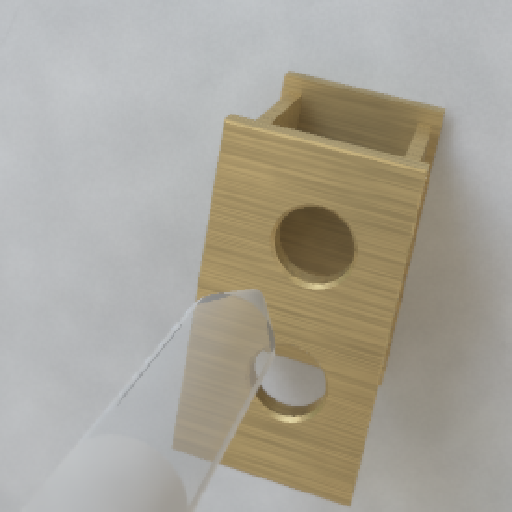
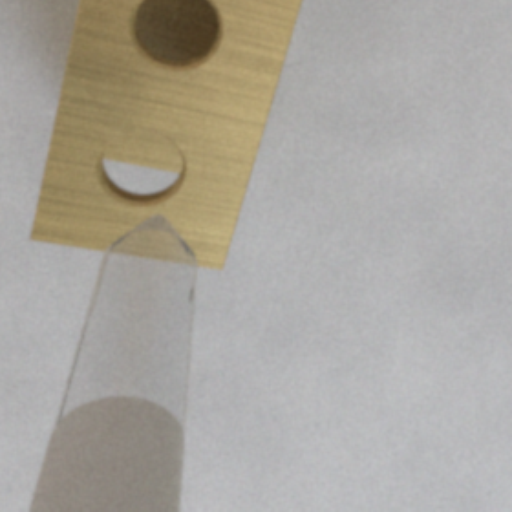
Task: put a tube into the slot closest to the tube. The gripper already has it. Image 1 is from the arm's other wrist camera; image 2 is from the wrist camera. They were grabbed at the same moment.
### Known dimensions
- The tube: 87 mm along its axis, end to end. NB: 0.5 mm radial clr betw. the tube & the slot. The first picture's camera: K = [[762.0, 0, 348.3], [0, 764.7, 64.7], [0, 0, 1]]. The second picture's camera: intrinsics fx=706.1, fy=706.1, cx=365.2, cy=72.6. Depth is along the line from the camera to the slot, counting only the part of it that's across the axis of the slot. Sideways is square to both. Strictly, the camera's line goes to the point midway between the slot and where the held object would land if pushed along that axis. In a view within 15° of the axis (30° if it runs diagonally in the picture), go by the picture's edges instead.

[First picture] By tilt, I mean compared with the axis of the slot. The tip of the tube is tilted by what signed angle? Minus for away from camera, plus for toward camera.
-2°

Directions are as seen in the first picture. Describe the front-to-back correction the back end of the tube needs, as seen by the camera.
Leaning away from the camera

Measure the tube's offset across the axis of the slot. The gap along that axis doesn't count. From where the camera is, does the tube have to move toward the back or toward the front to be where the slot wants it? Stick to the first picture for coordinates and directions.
front

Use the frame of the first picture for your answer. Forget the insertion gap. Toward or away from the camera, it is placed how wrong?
Too far away from the camera

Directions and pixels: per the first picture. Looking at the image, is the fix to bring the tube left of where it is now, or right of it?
The fix is to bring it right.
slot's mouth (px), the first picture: (313, 247)
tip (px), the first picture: (254, 299)
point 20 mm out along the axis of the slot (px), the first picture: (282, 301)
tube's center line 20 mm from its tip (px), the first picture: (207, 369)
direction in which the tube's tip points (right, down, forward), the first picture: [0.18, -0.16, 0.97]
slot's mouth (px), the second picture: (141, 168)
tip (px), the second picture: (157, 223)
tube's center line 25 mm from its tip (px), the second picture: (139, 328)
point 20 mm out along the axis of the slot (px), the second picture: (128, 223)
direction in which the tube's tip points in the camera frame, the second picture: [-0.17, -0.35, 0.92]
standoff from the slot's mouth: 20 mm
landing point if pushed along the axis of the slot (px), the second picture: (166, 168)
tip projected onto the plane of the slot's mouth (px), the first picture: (289, 245)

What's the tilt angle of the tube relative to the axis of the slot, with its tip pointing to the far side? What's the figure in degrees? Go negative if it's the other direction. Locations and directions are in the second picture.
-2

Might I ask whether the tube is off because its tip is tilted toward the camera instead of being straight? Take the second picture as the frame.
Yes
